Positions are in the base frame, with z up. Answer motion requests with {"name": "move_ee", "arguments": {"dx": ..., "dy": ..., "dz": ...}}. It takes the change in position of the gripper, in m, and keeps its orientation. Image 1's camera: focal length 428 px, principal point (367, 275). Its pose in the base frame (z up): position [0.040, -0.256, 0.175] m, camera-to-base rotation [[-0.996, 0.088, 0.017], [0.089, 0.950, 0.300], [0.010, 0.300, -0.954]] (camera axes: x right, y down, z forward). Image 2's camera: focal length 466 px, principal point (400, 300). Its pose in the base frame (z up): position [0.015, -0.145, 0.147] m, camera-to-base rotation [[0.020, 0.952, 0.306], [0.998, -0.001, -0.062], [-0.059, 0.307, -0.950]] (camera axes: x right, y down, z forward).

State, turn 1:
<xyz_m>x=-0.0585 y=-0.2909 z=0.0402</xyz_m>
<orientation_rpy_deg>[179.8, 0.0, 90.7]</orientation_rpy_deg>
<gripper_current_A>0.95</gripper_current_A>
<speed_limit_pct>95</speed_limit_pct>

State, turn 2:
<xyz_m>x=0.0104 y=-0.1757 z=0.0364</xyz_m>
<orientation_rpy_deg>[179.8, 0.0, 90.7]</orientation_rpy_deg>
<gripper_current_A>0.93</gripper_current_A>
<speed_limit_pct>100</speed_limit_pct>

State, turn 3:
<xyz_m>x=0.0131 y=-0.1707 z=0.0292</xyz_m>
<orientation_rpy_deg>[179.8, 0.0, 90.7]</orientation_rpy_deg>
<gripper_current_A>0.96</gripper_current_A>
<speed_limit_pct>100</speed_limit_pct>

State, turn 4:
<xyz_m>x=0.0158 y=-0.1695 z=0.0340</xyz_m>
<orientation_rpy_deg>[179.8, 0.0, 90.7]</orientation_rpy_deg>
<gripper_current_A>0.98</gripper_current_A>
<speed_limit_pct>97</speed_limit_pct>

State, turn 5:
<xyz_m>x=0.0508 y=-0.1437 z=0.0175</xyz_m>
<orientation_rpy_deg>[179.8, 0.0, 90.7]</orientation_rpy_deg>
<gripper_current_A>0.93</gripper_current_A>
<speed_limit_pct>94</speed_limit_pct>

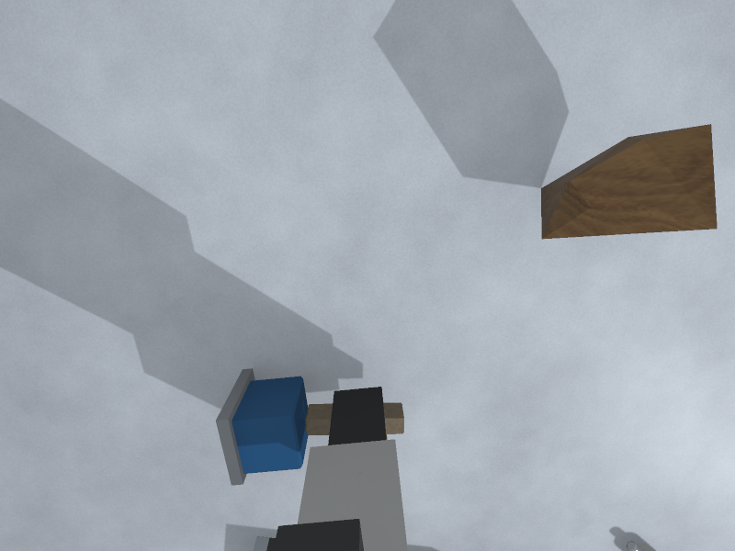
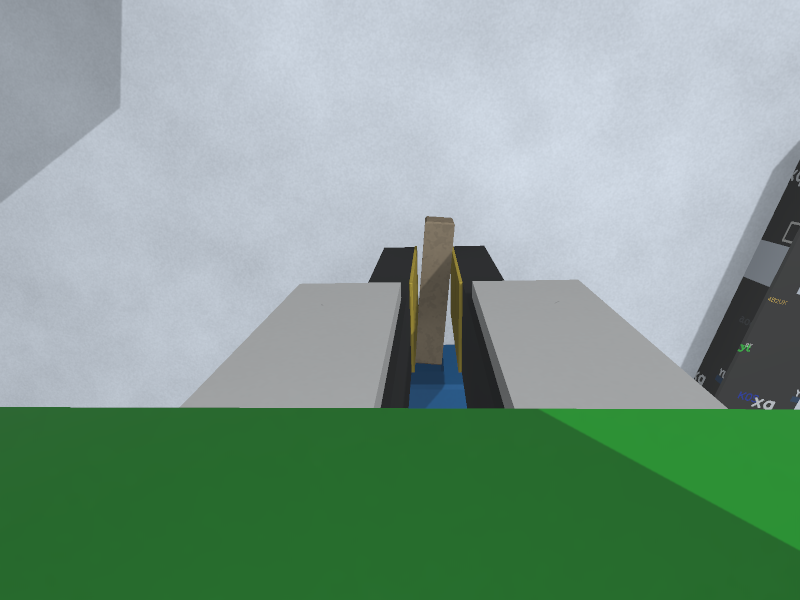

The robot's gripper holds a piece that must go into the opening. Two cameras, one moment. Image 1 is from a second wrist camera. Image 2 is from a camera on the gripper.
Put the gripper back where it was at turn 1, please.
{"name": "move_ee", "arguments": {"dx": -0.1093, "dy": -0.1472, "dz": 0.0227}}
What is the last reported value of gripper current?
0.93 A
